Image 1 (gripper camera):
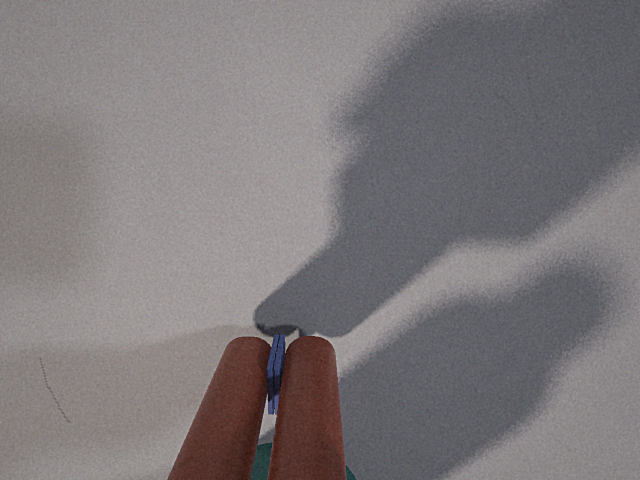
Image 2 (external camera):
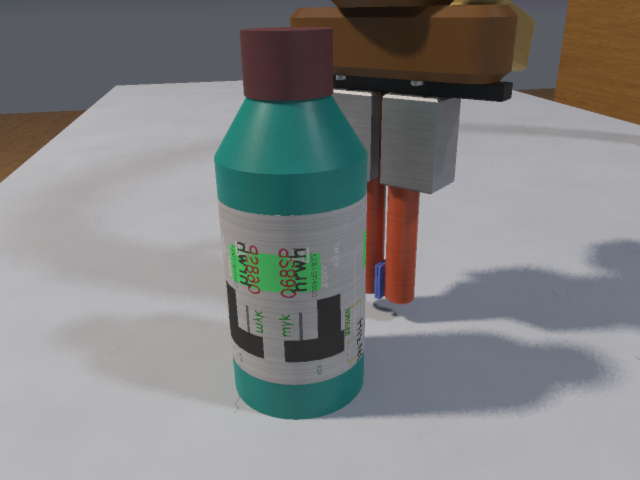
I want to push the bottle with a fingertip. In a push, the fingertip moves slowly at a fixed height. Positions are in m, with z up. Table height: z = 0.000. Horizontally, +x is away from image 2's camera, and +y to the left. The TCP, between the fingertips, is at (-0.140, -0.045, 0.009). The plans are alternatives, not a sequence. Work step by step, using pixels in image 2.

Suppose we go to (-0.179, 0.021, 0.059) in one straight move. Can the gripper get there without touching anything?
Path of the gripper's tip: (383, 293) to (216, 227)
Height above the table: 0.009 m to 0.059 m
After 0.034 m, a finger hits the bottle at (338, 139).
Answer: No

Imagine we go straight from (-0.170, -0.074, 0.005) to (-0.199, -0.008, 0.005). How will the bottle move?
Center of mass: (294, 249)
Path: (461, 335) to (300, 382)
The push is 0.005 m up, and the edge of the base is 0.025 m past the center of mass.
Tipping takes table friction over about 5.0, and most tables have less.
Answer: It slides along, and stays upright.
